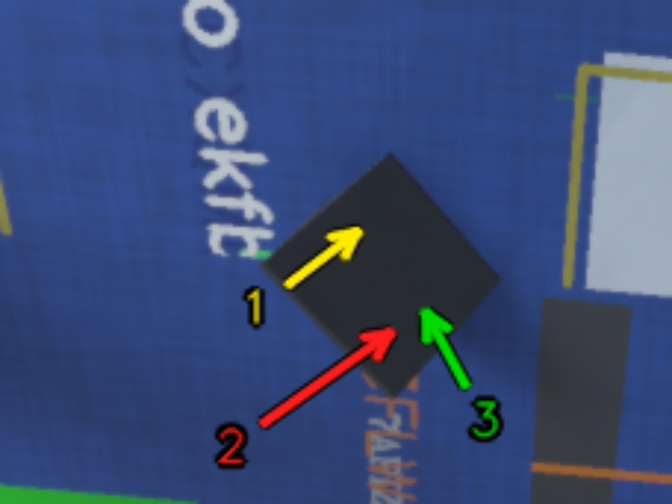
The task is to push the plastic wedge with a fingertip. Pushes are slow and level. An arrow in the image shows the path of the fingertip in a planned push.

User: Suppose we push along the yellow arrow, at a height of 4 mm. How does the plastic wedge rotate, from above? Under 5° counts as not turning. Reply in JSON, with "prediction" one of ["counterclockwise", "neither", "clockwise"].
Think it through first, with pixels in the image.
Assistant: The push goes from (289, 283) to (356, 232).
In the image, it goes mostly right.
The center of mass is at (385, 272). Projected to the push's height, it's at (395, 258).
The push's line passes above the center of mass.
Pushing right, above the center of mass, turns it clockwise.
Answer: {"prediction": "clockwise"}
